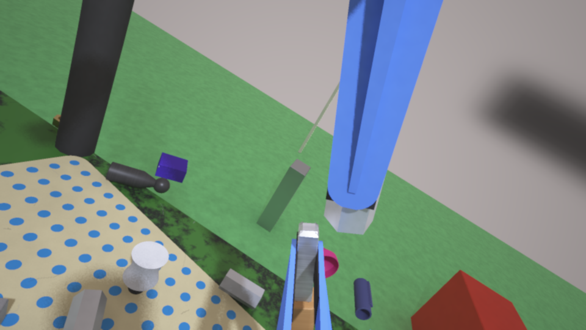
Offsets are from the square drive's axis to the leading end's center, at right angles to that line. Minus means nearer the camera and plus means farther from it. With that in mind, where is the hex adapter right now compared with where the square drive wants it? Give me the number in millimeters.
+3.5 mm
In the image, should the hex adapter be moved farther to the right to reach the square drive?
No
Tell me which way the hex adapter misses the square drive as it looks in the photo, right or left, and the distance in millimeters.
Right, 17.4 millimeters
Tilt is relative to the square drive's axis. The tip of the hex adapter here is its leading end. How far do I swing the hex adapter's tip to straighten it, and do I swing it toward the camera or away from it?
3.4°, toward the camera
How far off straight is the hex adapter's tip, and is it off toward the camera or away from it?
3.4°, away from the camera
